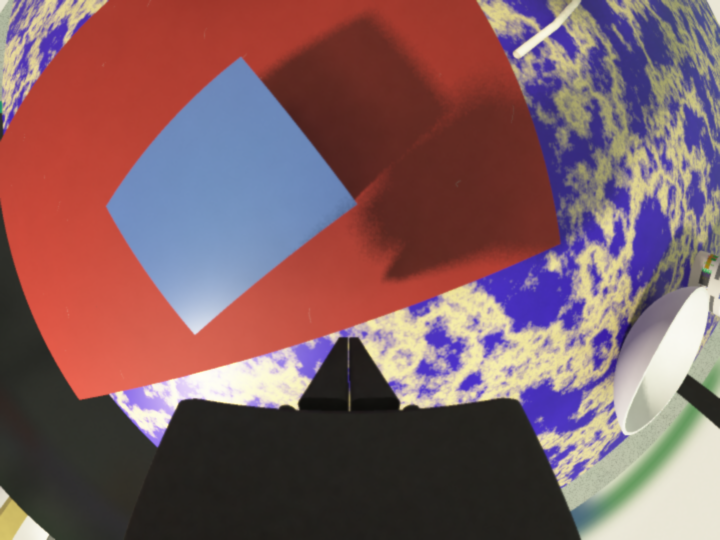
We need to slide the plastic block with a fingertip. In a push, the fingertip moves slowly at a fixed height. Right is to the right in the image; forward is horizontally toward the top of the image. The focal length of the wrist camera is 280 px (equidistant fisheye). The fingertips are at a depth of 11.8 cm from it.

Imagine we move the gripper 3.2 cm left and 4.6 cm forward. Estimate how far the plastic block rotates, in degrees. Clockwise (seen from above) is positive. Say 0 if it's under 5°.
0

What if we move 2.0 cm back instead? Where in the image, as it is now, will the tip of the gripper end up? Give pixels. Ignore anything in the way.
[349, 377]
